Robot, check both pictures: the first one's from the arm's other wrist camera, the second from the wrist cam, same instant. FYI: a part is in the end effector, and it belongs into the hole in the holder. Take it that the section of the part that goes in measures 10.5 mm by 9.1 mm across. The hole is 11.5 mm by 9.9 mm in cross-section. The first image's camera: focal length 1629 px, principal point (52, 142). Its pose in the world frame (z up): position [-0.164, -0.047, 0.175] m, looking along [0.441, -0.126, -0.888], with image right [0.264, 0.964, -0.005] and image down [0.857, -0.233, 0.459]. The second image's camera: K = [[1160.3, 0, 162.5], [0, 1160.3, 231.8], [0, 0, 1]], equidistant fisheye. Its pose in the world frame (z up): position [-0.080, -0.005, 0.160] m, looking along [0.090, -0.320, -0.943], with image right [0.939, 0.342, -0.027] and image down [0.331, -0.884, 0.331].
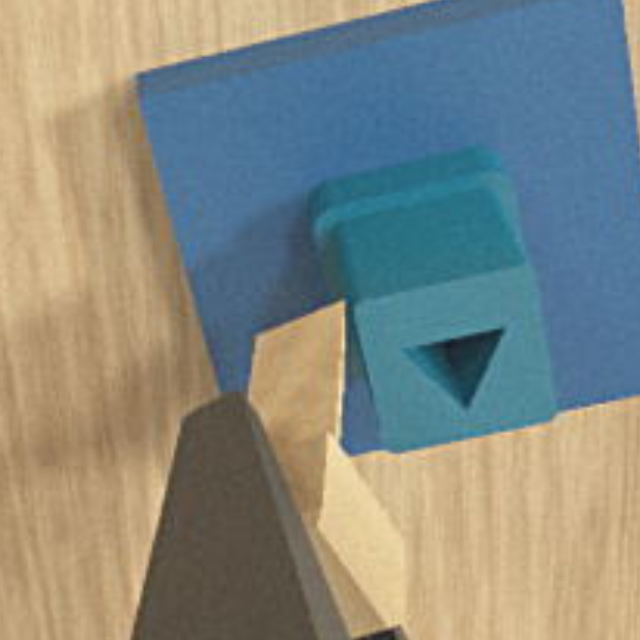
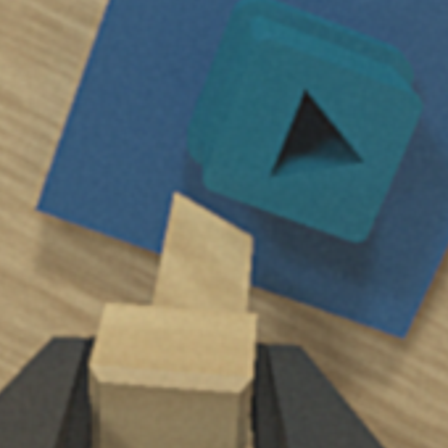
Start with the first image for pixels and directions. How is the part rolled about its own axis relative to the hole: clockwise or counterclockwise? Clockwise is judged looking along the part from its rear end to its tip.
counterclockwise
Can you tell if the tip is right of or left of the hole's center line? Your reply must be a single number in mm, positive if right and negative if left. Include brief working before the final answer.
Tip at (314, 339), hole at (457, 363)
Gap along the axis ≈ 2.4 mm
Pushed straight in, it lands at (311, 326)
Its miss has a component of 129.0 px left
Scale that way ≈ 9.49 px/mm
Offset = 129.0 / 9.49 = 13.6 mm
Answer: -13.6
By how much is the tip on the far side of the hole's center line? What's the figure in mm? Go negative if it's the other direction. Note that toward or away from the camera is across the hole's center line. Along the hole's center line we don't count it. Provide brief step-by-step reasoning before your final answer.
The first image: tip at (314, 339), hole at (457, 363)
The second image: tip at (200, 233), hole at (313, 143)
Let g be the gap along the axis, d the offset away from the first image's camera, and s the offset to the right in the first image
s ≈ -13.6 mm
In the first image it looks -6.9 mm out along the axis: 0.6 g + 0.79 d + 0.05 s = -6.9
In the second image it looks -16.0 mm across the axis (right is positive): 0.79 d + 0.62 s = -16.0
Solving: g = 2.2 mm, d = -9.6 mm
Answer: -9.6
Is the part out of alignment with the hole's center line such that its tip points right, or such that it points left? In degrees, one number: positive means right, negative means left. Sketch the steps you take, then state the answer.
Tip at (314, 339)
20 mm back along its center line: (302, 464)
If it were straight, that would be at (344, 460)
The difference has a component of 40.9 px left
At about 10.67 px/mm, that's 40.9 / 10.67 = 3.8 mm
Its rear end leans asin(3.8 / 20) = 11° that way, so its tip points right
Answer: 11
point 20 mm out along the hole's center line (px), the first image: (502, 483)
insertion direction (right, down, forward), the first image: [0.01, -0.46, 0.89]
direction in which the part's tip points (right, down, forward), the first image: [0.19, -0.48, 0.85]
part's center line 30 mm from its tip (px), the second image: (175, 390)
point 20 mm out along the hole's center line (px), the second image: (332, 195)
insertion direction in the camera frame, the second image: [0.03, -0.33, 0.94]
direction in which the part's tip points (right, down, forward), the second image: [0.10, -0.49, 0.86]
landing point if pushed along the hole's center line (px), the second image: (200, 227)
